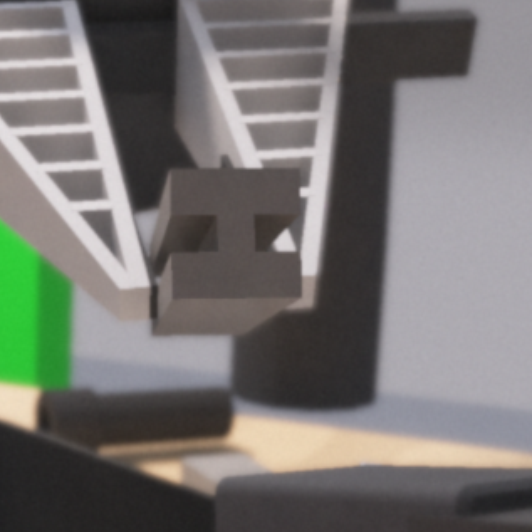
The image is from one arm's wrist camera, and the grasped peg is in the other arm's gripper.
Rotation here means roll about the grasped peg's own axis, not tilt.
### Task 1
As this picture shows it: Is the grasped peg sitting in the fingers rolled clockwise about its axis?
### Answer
Yes

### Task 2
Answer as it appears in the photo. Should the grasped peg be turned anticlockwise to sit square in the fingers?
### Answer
Yes

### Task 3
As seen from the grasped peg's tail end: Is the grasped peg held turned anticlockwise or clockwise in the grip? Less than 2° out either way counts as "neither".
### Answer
Anticlockwise

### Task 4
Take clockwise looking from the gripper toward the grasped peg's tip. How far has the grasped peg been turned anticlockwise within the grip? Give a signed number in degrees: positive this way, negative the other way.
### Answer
4.1
